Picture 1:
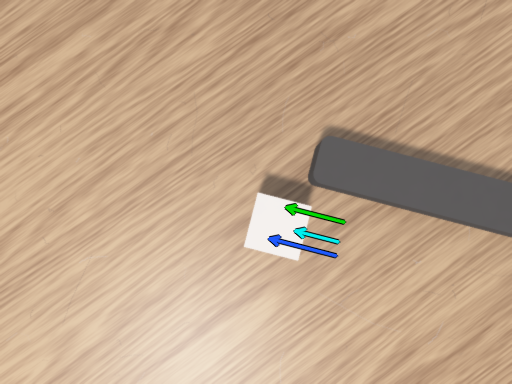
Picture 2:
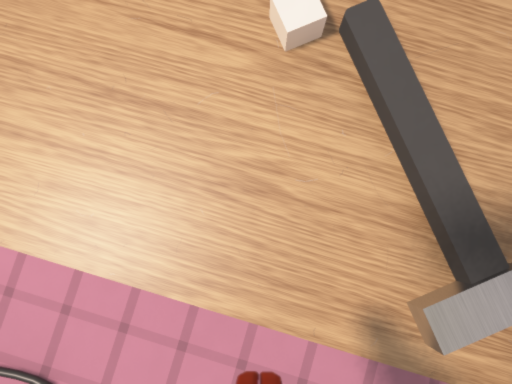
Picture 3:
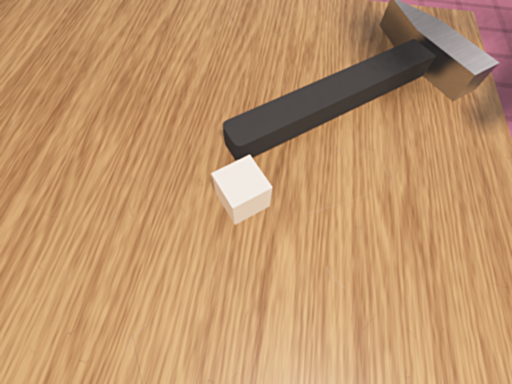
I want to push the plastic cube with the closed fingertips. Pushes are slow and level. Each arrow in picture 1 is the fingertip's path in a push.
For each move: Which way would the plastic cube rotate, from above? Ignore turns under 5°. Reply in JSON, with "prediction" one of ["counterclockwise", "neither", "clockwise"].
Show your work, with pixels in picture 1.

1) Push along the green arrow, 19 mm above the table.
Center of mass: (276, 225)
Path: (343, 222) to (286, 207)
Looking along the push, its line passes 9 mm right of the center of mass.
Pushing on the right turns it counterclockwise.
Answer: {"prediction": "counterclockwise"}
